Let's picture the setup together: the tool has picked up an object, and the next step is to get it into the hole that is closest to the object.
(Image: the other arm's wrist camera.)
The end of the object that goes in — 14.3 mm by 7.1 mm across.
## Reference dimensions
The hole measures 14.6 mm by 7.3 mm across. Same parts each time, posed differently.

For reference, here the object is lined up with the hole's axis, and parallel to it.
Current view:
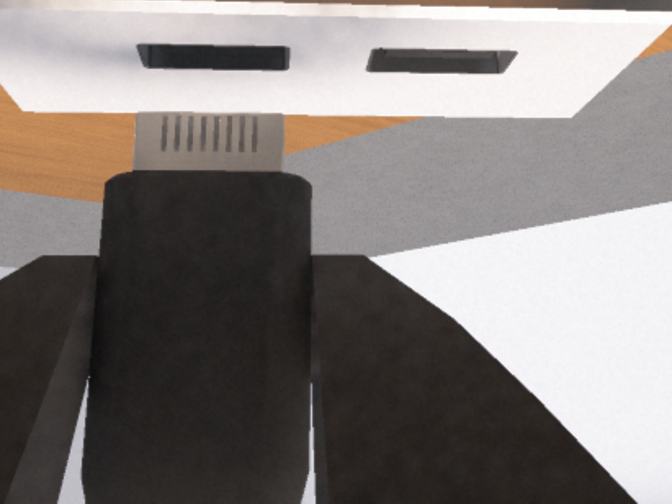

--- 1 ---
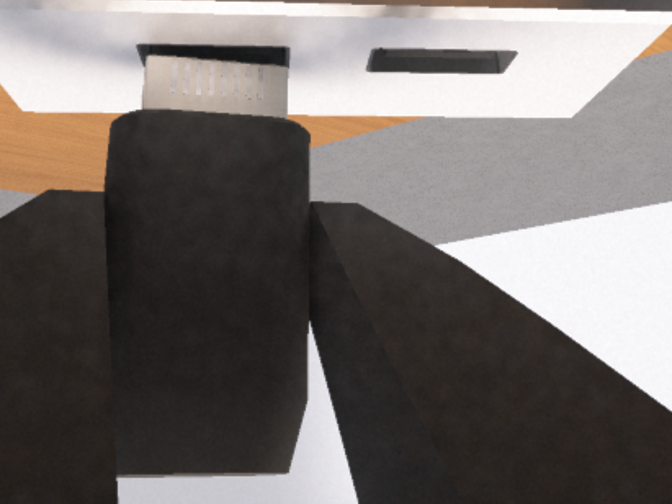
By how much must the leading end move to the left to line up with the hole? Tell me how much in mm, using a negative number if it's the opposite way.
0.0

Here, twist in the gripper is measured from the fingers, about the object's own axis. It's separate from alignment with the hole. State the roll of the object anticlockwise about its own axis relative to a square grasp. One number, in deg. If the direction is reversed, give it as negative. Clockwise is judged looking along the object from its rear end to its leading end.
+4

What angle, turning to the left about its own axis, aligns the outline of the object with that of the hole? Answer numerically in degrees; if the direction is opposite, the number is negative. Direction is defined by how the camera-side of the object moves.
+9

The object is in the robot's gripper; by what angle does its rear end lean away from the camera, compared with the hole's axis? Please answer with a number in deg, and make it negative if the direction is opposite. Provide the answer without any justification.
-5

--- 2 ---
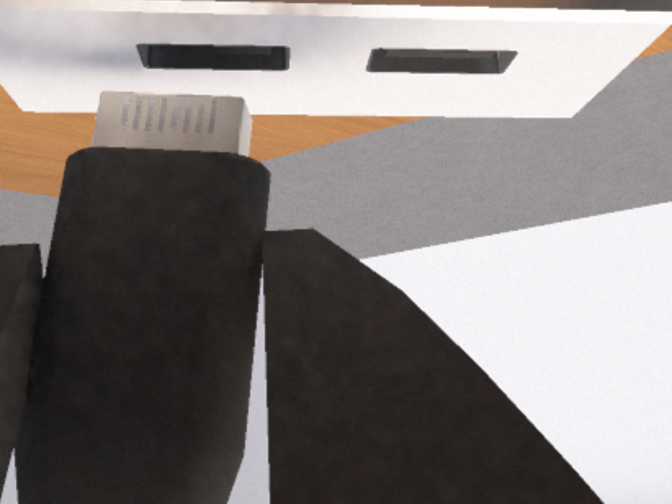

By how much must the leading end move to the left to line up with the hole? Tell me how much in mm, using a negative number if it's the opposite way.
-3.4

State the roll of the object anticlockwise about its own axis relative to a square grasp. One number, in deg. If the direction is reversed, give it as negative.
+6

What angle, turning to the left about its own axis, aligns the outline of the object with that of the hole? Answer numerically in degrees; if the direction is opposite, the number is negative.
-7

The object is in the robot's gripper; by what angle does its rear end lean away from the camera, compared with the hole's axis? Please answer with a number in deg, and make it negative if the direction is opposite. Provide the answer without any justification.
-3

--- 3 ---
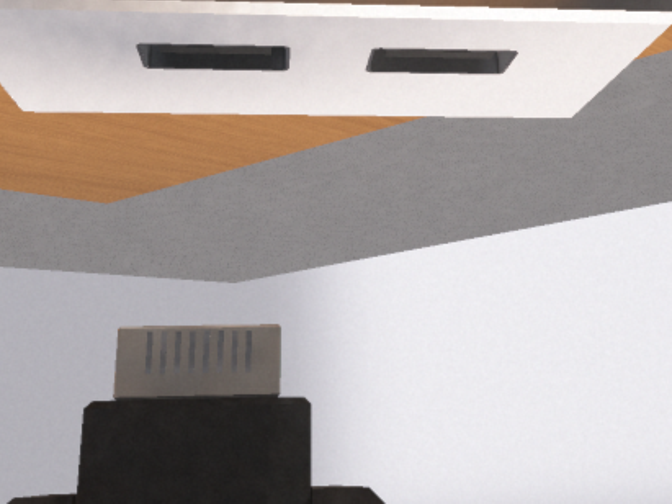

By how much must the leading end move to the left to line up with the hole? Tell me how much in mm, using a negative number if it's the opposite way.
-0.1

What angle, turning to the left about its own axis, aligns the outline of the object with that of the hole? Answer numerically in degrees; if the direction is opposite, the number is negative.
0

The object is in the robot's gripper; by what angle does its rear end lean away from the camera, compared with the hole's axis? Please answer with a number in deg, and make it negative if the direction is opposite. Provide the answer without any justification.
0

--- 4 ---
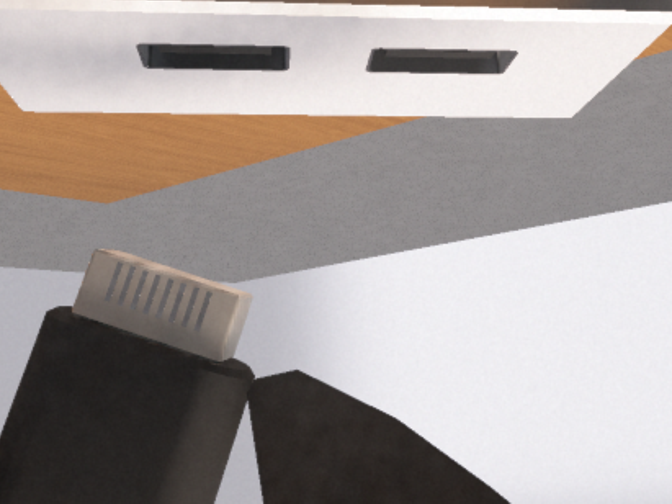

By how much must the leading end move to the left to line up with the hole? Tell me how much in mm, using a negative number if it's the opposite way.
-2.7

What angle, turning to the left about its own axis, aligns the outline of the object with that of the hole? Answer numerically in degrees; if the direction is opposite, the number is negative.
-8

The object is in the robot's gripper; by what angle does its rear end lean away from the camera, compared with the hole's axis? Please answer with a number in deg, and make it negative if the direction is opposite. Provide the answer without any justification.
+11

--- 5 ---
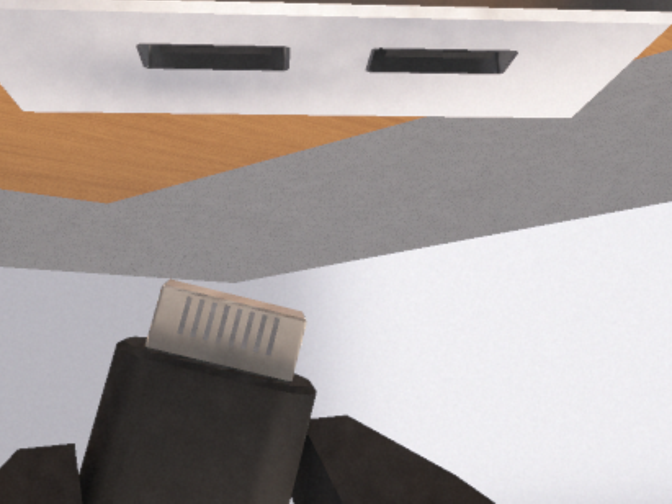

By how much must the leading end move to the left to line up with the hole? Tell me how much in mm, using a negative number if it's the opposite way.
+3.0

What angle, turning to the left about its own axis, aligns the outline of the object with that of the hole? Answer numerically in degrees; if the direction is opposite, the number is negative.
+2

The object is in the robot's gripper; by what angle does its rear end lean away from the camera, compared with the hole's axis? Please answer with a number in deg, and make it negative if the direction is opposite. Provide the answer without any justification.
+11

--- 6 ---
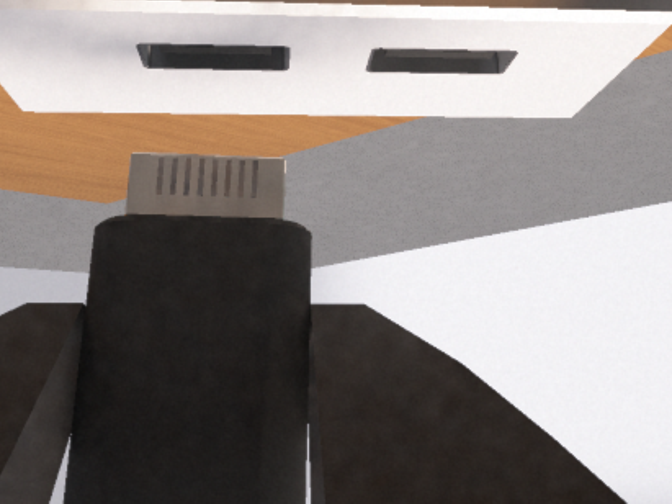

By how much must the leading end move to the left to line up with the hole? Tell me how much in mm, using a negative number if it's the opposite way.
-0.1

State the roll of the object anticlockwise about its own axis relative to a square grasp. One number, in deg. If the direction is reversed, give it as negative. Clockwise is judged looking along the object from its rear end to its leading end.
-3

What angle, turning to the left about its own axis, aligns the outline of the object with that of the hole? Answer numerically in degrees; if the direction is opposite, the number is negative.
+3

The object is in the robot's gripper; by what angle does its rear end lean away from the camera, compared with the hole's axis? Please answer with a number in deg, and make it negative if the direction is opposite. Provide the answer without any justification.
-4

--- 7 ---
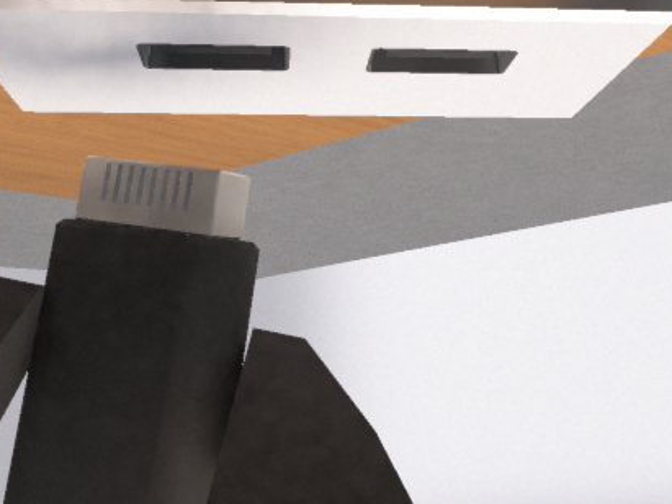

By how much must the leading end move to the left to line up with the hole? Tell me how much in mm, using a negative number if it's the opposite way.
-3.9

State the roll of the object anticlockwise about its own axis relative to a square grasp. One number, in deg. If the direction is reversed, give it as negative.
+21

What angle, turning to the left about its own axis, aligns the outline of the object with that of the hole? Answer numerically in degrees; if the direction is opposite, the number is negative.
-23

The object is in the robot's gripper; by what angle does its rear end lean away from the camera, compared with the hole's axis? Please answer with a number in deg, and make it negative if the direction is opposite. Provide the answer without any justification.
+10
